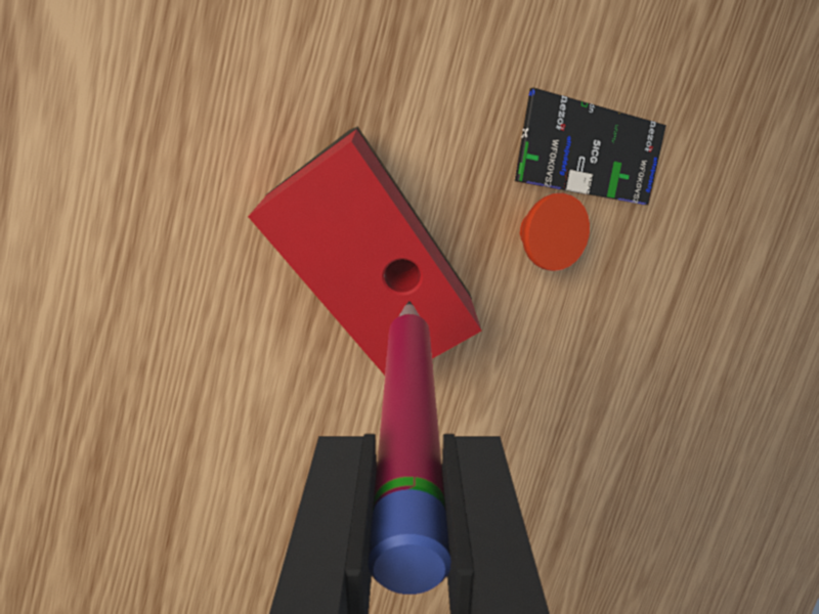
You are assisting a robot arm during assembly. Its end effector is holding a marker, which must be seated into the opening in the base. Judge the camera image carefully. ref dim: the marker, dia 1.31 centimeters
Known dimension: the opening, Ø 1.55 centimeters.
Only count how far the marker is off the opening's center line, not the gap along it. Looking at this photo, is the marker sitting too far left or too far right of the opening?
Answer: It's sitting too far right.

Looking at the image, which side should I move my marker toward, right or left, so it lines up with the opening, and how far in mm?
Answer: Left, 2.1 mm

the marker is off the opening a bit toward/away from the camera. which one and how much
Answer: toward, 1.5 mm

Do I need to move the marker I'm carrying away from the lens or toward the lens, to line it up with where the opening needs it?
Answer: I need to move it away from the lens.

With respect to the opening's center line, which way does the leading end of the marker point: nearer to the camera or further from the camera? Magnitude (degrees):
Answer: 6° further

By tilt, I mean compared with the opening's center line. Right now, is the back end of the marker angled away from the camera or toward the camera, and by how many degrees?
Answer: Toward the camera, 6 degrees

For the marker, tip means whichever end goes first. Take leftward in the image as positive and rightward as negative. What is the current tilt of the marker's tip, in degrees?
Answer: -2°

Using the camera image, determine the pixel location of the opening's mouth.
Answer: (402, 276)

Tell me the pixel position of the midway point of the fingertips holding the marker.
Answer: (409, 467)

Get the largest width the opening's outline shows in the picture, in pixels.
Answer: 37

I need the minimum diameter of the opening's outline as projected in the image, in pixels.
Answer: 33

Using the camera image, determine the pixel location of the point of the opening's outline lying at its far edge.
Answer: (403, 293)

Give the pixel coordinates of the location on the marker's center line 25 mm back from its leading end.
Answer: (409, 331)

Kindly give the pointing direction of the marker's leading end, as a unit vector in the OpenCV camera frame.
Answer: [0.00, -0.39, 0.92]

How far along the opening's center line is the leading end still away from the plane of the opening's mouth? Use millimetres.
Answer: 26.6 mm

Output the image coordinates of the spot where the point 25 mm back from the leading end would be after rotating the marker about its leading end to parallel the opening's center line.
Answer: (412, 338)

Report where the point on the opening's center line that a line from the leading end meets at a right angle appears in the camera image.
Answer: (404, 306)

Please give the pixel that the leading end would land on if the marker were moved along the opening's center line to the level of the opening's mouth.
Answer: (407, 273)
